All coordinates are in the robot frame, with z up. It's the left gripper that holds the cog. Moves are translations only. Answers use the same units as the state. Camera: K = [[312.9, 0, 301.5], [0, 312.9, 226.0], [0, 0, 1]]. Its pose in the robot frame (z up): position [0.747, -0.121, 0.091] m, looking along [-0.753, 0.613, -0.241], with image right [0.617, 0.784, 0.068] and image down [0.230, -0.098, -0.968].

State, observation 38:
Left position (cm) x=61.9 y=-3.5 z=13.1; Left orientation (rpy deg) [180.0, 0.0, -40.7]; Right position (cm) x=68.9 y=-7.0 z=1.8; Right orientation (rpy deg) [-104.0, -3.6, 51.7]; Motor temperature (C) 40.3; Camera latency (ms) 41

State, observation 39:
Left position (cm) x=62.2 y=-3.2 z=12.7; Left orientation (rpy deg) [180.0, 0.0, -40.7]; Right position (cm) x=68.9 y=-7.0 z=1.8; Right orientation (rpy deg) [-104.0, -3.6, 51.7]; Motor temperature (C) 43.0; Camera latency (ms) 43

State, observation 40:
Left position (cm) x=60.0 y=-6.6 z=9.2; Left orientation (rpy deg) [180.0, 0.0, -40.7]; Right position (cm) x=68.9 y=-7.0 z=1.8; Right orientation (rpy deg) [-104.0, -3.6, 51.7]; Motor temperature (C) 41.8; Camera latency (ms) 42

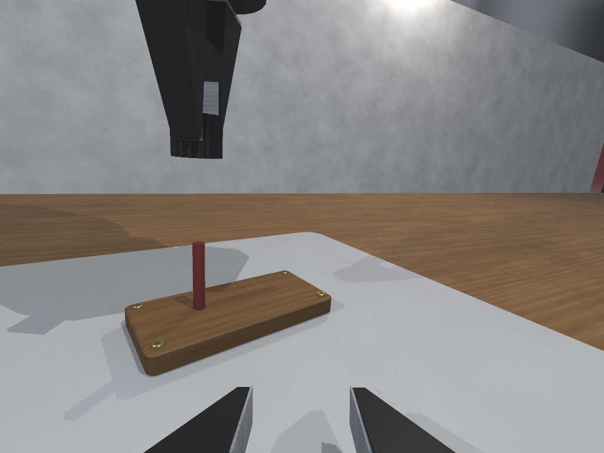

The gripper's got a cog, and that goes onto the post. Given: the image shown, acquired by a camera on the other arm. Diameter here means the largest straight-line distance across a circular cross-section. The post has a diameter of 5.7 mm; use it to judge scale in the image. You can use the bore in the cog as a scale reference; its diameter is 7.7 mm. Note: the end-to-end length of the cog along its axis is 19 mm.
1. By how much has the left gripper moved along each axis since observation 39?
x=-2.2 y=-3.4 z=-3.5
